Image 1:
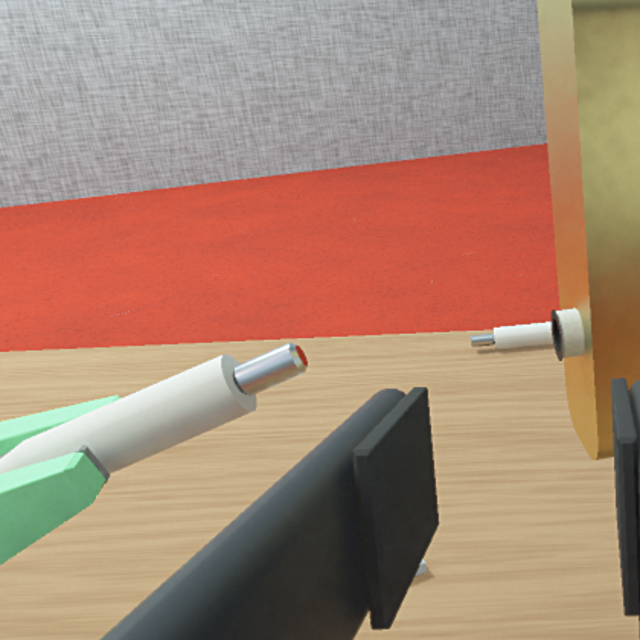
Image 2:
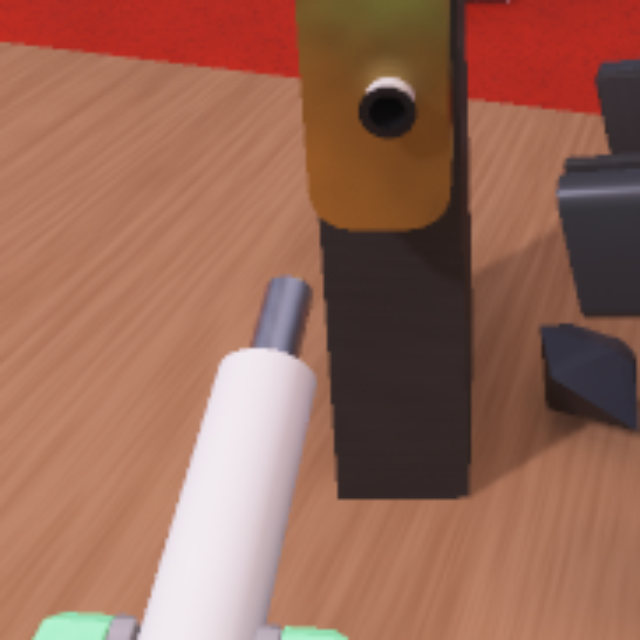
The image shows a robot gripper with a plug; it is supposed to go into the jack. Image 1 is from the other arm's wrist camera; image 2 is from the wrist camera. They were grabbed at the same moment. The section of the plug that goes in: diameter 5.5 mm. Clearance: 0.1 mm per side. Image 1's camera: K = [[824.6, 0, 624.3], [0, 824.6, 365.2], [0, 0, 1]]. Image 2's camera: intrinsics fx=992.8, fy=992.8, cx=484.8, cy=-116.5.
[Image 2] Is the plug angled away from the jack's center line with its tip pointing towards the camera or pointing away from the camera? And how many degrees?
towards, 18°

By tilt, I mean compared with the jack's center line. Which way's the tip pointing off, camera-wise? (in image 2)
Toward the camera.
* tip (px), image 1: [301, 355]
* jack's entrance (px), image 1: [556, 335]
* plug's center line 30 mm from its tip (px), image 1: [129, 430]
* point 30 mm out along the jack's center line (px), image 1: [376, 361]
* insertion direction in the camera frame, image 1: [0.95, -0.15, 0.26]
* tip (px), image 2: [291, 285]
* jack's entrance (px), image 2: [387, 112]
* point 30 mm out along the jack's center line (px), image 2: [364, 226]
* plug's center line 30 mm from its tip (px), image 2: [216, 580]
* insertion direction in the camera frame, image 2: [0.00, -0.26, 0.97]
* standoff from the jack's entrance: 41.7 mm
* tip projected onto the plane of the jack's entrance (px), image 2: [342, 111]
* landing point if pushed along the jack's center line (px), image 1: [548, 320]

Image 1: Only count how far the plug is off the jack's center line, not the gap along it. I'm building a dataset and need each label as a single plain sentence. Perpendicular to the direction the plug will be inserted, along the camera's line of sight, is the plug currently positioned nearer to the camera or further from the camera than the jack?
It is positioned further from the camera.
